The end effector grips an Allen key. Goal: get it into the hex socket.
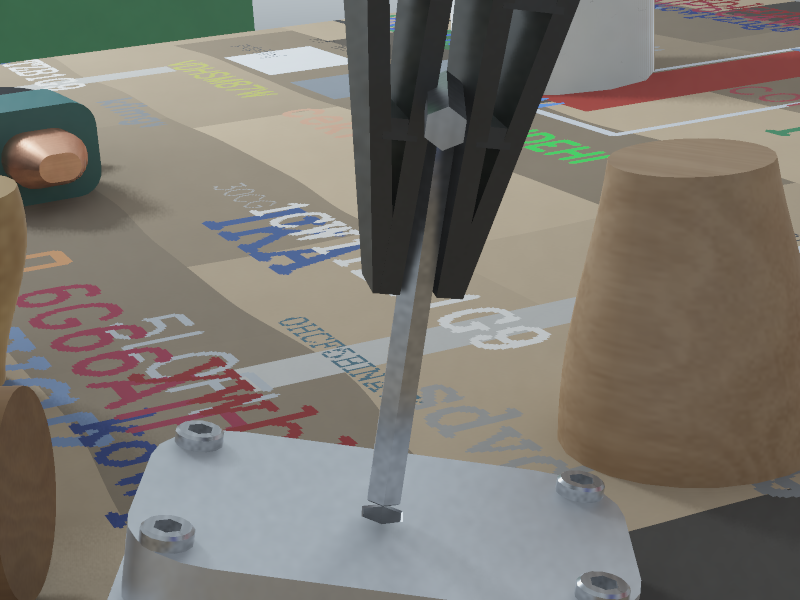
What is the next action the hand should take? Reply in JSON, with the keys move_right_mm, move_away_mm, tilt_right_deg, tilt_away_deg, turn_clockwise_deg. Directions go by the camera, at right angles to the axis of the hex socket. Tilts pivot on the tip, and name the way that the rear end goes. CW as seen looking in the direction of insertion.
{"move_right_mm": 0.1, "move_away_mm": 0.0, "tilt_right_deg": 0, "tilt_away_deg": 0, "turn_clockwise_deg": 0}
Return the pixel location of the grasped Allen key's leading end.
(383, 499)
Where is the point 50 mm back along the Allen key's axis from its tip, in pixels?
(441, 111)
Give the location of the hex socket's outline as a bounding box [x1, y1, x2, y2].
[363, 504, 401, 523]
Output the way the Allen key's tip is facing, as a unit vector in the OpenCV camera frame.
[-0.14, 0.94, 0.32]
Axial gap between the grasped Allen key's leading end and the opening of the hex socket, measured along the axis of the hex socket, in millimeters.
2 mm
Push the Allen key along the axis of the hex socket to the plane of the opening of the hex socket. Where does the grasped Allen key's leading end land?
(381, 513)
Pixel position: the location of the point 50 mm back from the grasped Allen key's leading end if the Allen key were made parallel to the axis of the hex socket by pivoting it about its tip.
(440, 110)
